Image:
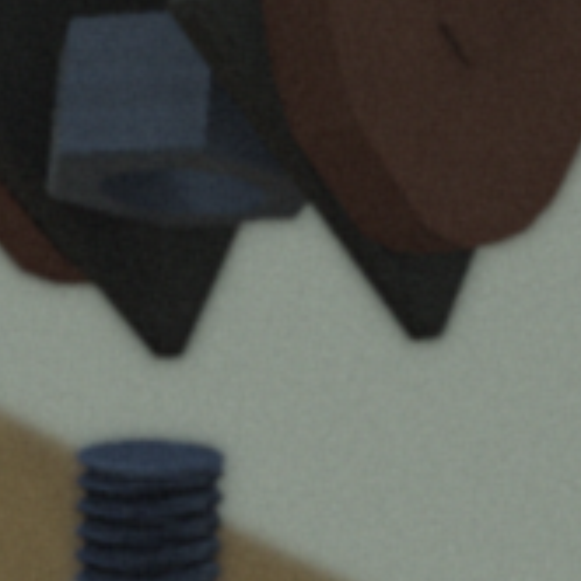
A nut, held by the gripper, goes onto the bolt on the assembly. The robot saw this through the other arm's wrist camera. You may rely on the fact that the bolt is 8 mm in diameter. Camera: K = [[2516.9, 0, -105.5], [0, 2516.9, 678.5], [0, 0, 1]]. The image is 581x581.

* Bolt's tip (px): (150, 451)
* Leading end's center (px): (182, 192)
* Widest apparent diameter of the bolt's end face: 152 px
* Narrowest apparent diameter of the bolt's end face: 29 px
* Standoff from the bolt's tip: 13 mm
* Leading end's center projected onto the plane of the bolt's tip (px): (173, 454)
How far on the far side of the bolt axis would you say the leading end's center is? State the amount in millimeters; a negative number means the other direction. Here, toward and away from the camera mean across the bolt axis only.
-1
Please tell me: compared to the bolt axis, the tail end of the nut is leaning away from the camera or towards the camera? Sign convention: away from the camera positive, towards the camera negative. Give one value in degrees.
20
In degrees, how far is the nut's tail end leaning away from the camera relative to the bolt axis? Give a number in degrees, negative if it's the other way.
20
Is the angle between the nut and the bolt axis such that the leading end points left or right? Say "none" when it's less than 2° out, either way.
Left
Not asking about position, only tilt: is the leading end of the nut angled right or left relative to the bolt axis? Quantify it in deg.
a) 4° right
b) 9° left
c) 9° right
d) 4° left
d
